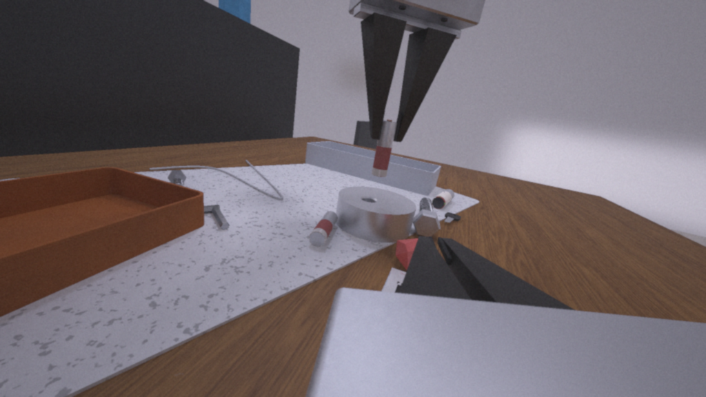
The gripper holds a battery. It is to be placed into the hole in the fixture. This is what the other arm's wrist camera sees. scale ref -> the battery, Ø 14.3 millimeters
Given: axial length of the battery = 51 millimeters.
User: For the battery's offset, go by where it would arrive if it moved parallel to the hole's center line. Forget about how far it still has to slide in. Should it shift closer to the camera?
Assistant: No

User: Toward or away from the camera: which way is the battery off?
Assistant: Toward the camera

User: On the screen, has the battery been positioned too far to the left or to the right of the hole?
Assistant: It has been positioned too far to the right.
